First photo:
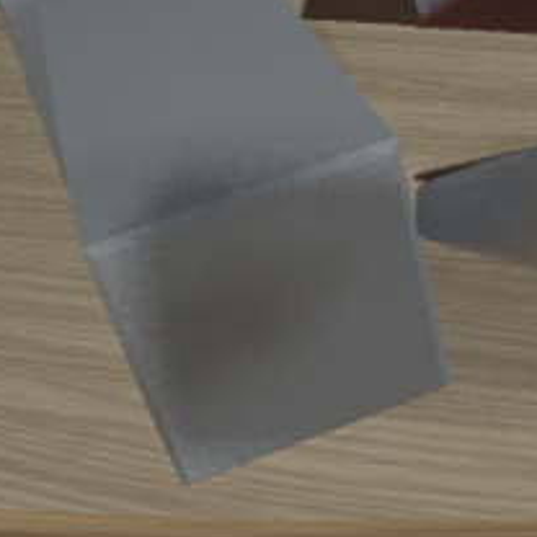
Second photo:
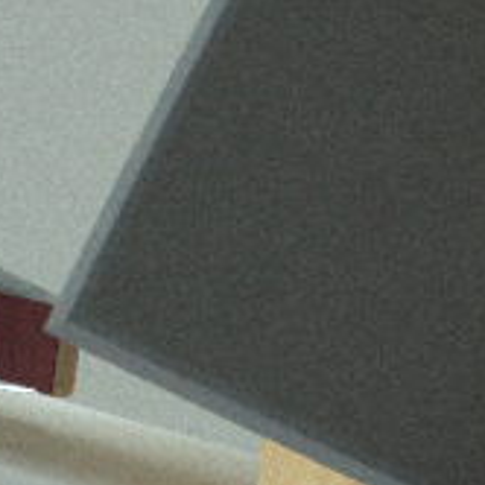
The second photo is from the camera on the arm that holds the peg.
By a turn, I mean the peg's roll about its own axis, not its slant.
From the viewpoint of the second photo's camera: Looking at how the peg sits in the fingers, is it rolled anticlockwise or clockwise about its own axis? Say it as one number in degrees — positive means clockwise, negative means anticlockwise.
26
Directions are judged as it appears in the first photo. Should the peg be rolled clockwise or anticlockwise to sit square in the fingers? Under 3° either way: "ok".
Clockwise
